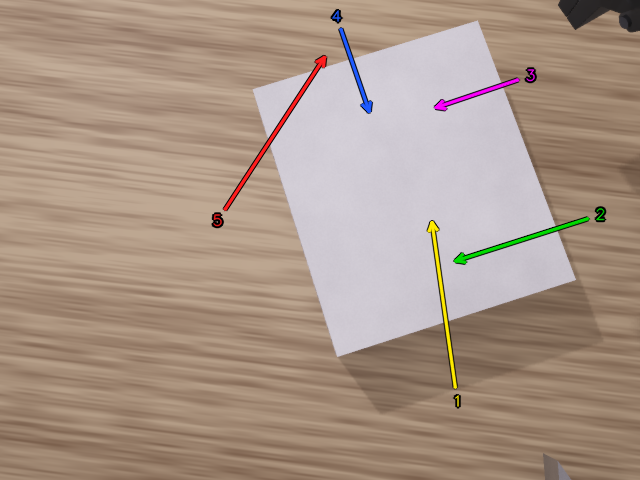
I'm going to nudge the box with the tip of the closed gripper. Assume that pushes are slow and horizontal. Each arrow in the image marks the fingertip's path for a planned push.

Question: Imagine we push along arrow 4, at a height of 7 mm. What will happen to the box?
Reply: It slides along with almost no turn.

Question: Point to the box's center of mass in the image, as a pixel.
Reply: [404, 193]
